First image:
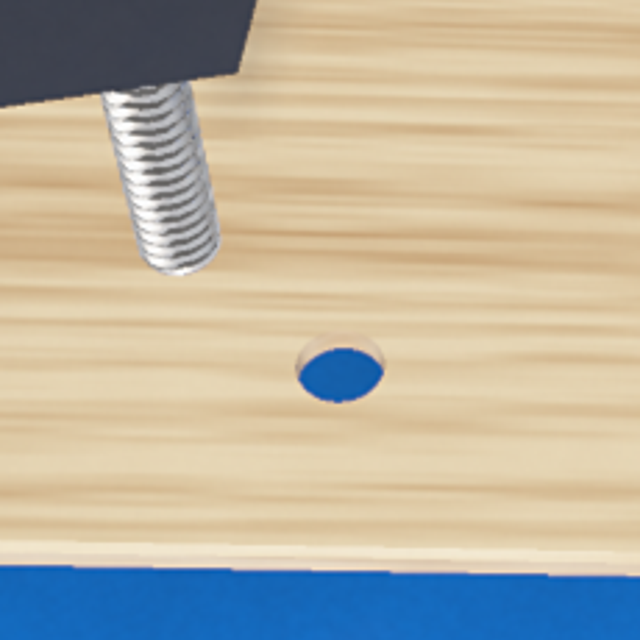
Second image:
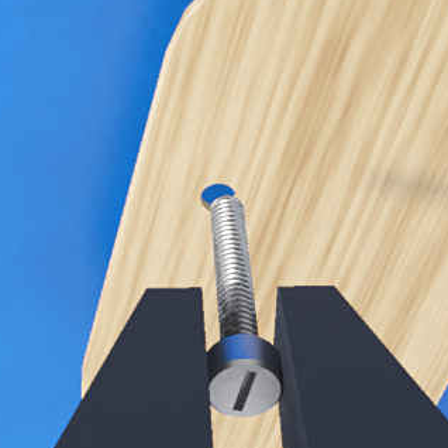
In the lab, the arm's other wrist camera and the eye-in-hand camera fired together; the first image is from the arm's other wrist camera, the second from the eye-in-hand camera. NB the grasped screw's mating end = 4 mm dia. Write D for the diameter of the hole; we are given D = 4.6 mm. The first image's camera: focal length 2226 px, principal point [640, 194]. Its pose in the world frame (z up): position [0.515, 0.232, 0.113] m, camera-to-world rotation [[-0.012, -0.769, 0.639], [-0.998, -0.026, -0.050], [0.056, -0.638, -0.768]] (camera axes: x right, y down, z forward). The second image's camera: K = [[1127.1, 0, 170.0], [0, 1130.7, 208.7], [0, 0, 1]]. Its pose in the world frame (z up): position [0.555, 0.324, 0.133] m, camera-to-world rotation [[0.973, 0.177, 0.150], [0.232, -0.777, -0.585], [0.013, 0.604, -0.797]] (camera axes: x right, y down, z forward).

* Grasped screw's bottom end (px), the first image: [180, 245]
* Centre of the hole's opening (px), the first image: [340, 366]
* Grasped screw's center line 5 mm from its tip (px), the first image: [165, 178]
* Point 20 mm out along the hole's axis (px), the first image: [319, 109]
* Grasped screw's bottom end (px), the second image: [226, 208]
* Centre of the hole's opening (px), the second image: [218, 198]
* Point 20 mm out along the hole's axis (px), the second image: [226, 303]
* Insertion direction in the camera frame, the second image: [-0.01, -0.60, 0.80]
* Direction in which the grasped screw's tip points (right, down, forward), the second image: [-0.01, -0.58, 0.82]
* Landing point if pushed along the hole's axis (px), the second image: [222, 152]
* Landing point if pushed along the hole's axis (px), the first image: [203, 384]
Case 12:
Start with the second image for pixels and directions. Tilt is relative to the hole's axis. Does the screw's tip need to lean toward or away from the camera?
It needs to lean toward the camera.
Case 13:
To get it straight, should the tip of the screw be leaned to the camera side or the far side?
Lean it 2° to the camera side.
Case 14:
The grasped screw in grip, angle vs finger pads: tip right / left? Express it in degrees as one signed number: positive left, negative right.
0
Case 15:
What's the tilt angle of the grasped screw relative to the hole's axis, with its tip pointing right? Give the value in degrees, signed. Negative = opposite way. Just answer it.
0
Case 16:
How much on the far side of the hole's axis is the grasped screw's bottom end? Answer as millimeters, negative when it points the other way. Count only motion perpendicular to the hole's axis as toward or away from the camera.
-7
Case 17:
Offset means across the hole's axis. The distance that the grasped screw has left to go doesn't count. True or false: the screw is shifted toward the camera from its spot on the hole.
True
